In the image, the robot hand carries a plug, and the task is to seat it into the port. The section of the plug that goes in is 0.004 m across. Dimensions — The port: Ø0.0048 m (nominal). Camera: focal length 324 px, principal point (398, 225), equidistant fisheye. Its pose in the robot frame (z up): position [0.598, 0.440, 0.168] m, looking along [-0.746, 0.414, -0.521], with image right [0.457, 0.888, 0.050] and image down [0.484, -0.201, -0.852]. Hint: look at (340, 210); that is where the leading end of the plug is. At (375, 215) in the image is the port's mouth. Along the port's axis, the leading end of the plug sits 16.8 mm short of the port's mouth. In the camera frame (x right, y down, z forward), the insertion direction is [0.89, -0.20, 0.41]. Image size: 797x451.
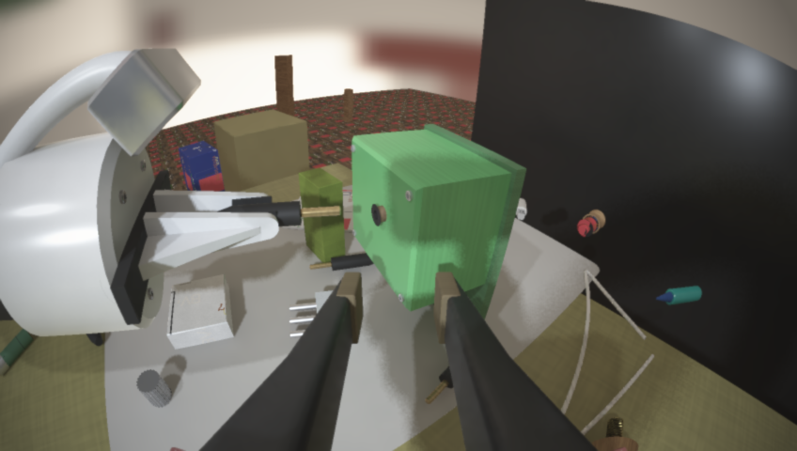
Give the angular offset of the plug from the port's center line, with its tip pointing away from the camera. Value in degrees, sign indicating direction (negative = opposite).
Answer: -12
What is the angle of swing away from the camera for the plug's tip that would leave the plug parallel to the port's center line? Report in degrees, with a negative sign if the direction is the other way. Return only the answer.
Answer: 12
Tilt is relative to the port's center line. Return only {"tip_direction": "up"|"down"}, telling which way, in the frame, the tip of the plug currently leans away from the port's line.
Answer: {"tip_direction": "down"}
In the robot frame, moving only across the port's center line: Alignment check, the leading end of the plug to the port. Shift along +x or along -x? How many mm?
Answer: 0 mm
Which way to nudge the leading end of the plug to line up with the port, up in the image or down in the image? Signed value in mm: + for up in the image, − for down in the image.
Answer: -5
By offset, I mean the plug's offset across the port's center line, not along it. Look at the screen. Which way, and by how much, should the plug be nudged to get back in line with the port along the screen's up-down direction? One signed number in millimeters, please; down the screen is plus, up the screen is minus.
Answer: +5 mm
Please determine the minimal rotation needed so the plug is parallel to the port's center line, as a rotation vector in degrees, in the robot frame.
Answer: [1, 0, 14]
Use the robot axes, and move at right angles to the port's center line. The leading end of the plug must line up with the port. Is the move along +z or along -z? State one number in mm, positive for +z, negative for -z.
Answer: -6
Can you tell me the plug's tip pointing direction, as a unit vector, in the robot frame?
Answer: [0.25, 0.97, -0.01]
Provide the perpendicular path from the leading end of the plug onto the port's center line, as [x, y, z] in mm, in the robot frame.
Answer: [0.5, 0.0, -5.7]
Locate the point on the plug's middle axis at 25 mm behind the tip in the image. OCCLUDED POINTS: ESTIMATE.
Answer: (284, 214)
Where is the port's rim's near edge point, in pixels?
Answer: (377, 214)
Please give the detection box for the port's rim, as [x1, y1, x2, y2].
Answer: [373, 210, 377, 220]
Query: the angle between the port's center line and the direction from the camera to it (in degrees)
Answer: 69°
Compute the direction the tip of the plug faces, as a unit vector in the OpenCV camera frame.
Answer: [0.97, -0.06, 0.22]
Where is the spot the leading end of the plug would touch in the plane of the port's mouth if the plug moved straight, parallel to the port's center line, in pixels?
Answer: (375, 203)
